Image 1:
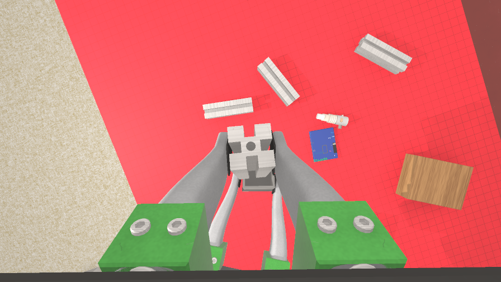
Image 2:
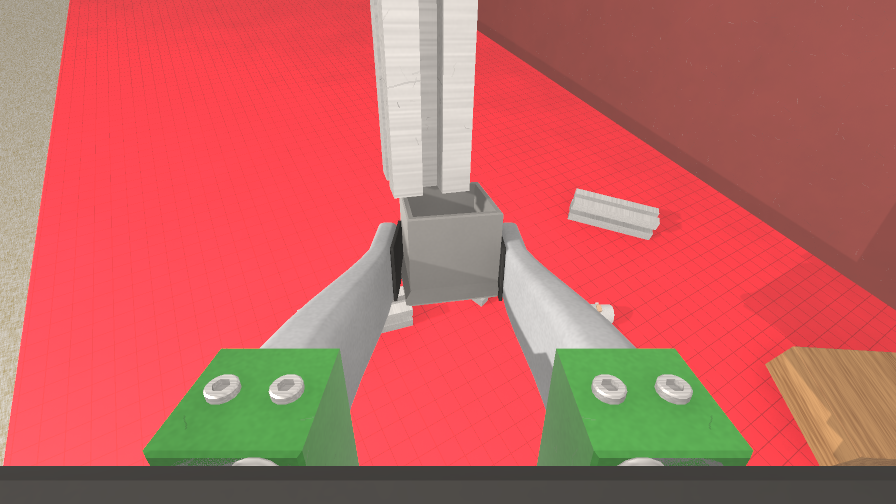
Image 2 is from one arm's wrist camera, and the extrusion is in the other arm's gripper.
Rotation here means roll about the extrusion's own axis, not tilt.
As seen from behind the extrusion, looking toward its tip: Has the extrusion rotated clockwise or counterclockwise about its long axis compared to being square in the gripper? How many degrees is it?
Counterclockwise, 5°
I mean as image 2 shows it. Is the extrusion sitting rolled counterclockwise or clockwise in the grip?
Counterclockwise
